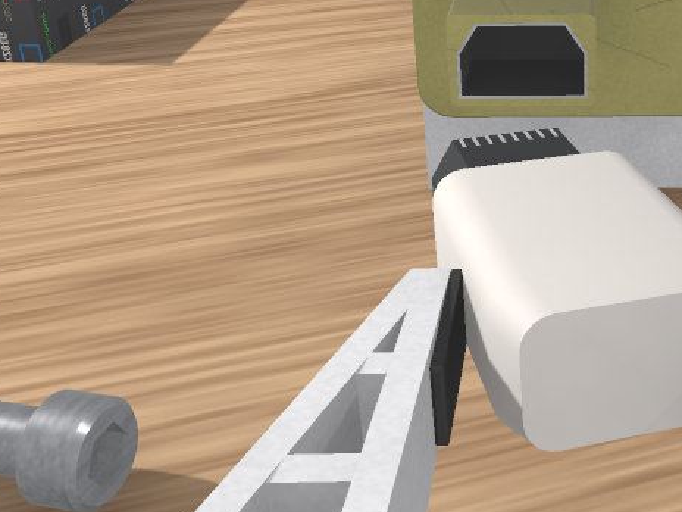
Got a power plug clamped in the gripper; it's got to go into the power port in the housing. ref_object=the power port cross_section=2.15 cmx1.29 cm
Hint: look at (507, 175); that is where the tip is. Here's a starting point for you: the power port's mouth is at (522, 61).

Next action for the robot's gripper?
Swing the power plug's rear end 15 degrees left and 10 degrees farther from the camera, pivoting on its tip. Shift the power plug 1 mm closer to the camera. Then guide it straight in.
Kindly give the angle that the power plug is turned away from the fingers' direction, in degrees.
17
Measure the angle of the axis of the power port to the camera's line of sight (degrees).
21
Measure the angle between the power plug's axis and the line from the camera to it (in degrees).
22
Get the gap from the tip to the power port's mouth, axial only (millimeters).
41
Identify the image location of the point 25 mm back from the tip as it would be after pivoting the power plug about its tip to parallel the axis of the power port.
(493, 270)
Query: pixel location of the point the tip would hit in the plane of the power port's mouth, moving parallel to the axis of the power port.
(523, 68)
